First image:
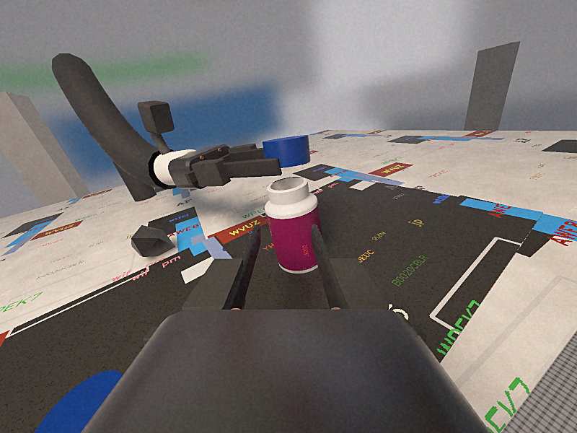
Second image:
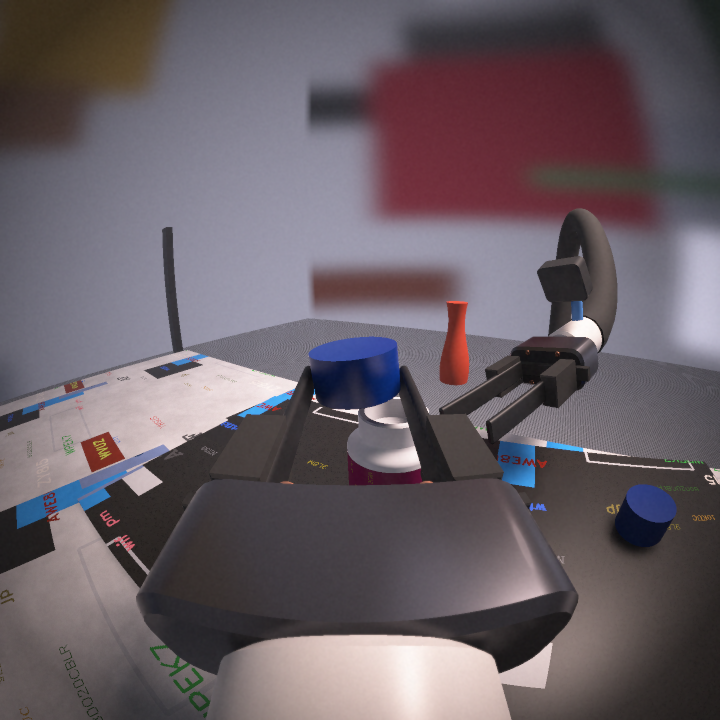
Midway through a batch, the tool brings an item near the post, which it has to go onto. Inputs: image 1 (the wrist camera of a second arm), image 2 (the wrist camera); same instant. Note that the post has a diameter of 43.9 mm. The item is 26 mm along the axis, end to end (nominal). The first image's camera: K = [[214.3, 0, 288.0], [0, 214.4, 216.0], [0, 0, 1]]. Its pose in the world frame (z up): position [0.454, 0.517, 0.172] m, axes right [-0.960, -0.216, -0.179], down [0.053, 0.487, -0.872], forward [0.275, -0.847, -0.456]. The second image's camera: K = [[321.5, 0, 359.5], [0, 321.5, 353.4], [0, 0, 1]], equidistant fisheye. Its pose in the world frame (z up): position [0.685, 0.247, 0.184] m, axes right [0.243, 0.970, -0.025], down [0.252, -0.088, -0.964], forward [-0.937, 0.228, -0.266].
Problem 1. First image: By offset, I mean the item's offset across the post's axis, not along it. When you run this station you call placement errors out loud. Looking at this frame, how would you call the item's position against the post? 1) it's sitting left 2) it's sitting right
2

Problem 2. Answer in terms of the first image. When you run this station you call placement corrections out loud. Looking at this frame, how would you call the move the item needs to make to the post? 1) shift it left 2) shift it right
1

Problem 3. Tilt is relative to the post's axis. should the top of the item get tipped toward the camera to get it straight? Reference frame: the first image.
yes

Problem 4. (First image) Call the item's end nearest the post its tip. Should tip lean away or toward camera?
away

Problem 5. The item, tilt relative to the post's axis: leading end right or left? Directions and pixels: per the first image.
left

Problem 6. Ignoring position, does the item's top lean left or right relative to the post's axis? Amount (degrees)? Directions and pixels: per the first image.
right, 3 degrees

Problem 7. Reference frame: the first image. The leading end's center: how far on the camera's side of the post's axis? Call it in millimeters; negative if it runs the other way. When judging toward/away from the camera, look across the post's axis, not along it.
-21.3

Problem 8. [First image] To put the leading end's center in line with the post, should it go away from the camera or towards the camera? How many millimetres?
towards, 21.3 mm
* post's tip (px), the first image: (286, 183)
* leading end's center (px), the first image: (288, 163)
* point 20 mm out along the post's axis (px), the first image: (283, 165)
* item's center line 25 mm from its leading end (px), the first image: (285, 139)
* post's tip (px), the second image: (393, 410)
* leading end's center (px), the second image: (358, 391)
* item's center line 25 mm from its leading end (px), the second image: (352, 349)
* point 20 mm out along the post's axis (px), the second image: (394, 379)
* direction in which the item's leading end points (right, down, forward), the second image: [0.12, 0.96, 0.27]
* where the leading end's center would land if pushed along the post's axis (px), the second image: (358, 415)
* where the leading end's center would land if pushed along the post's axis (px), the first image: (291, 176)

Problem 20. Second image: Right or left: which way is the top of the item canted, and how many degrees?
Left, 5 degrees

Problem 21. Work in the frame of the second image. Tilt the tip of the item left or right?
Left
